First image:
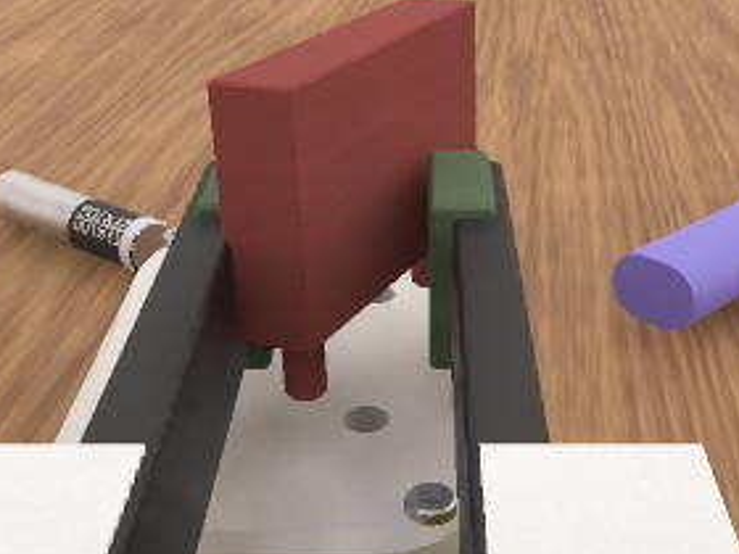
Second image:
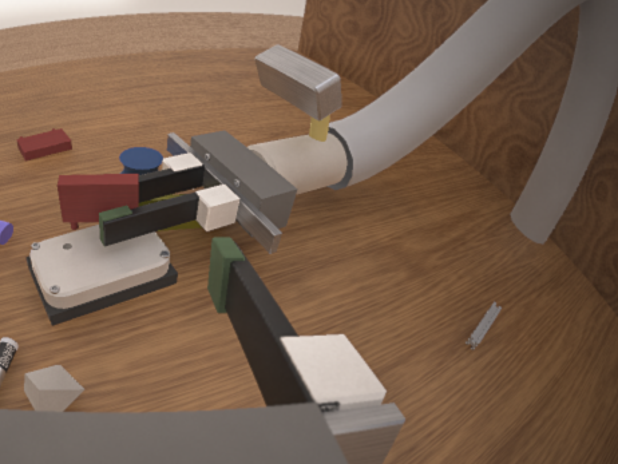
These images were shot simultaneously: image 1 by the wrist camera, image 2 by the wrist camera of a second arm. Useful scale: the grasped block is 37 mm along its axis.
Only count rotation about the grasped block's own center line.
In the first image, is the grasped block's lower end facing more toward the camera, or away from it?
away

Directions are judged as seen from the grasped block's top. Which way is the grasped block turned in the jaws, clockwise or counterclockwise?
clockwise
